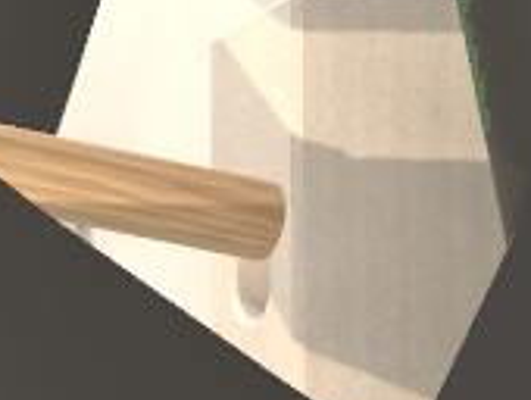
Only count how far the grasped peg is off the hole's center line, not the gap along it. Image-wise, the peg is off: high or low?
High
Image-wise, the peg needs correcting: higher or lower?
Lower
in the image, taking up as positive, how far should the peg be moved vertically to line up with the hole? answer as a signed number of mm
-6.4 mm
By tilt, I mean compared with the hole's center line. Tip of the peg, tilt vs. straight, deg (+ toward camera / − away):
-3°
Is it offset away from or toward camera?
Toward
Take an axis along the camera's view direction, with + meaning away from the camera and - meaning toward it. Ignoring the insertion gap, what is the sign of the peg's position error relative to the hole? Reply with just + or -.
-
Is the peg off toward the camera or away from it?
toward
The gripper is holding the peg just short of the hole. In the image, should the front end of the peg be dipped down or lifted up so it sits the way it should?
up
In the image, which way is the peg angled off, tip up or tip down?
Tip down
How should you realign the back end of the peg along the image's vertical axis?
Tilt it down
